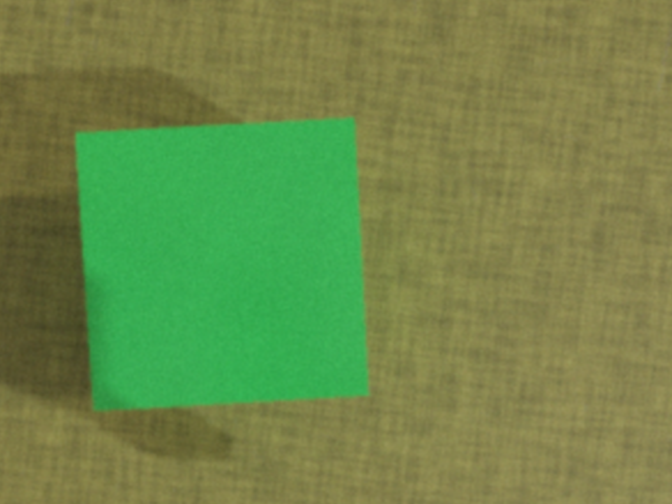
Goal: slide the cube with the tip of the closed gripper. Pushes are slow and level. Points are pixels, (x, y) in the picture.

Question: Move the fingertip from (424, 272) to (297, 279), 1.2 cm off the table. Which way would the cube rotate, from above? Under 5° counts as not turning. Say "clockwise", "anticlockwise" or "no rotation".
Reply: no rotation
